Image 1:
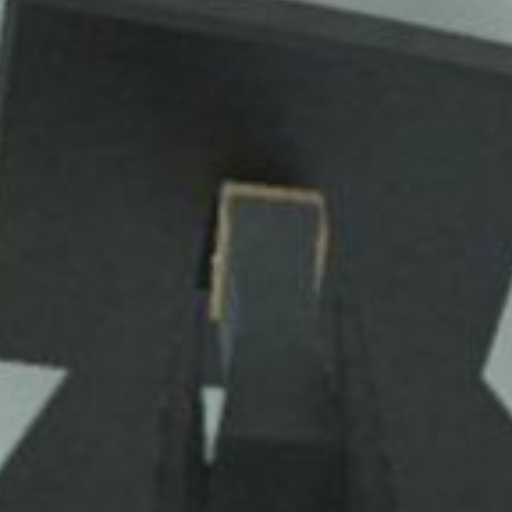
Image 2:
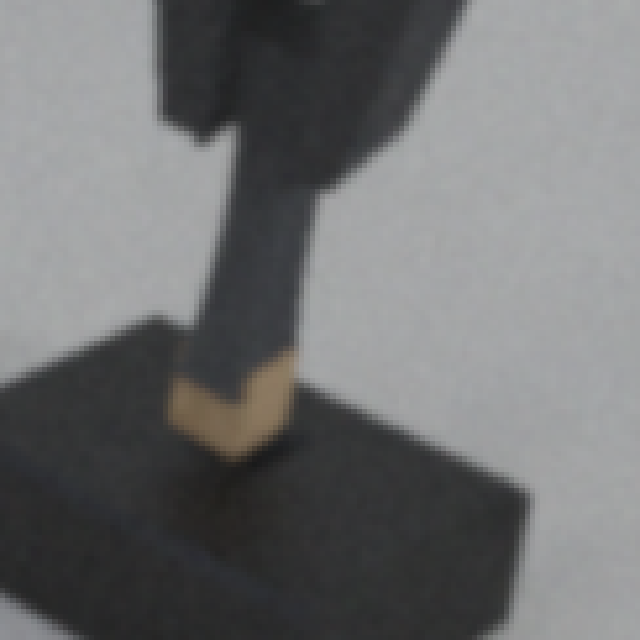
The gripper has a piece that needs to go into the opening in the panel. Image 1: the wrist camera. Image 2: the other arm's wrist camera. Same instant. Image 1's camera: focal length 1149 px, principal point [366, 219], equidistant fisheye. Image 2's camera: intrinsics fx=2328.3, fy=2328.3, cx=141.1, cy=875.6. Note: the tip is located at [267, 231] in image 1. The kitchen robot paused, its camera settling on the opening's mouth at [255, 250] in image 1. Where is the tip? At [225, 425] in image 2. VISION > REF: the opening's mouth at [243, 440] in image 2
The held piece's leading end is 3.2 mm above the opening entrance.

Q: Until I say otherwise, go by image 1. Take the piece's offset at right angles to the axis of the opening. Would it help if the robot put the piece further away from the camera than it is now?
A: Yes
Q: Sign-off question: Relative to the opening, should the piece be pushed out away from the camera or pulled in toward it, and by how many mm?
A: Out away from the camera, 3.1 mm
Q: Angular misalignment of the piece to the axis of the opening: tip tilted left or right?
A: right
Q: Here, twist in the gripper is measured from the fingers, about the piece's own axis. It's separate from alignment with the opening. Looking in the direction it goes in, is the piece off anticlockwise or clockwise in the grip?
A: clockwise
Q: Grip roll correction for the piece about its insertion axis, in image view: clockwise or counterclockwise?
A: counterclockwise
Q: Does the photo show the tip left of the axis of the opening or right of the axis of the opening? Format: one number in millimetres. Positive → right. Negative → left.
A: 1.6
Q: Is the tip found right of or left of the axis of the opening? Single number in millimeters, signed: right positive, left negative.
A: 1.6
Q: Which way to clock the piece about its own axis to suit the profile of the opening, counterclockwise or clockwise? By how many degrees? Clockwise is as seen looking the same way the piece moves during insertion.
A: clockwise, 5°
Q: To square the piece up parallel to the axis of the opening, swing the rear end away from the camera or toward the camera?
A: away
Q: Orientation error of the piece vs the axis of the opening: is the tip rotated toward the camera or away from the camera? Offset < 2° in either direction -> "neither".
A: away
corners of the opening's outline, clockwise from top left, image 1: [213, 193], [318, 209], [295, 304], [193, 290]
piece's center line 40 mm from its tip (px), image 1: [272, 465]
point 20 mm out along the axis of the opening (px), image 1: [283, 346]
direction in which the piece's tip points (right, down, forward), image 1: [-0.09, -0.37, 0.92]
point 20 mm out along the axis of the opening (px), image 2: [259, 276]
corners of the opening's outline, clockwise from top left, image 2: [176, 438], [237, 407], [308, 442], [248, 474]
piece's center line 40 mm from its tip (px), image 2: [296, 89]
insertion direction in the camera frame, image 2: [-0.06, 0.76, 0.65]
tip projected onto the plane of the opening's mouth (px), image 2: [222, 450]
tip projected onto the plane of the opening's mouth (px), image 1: [262, 218]
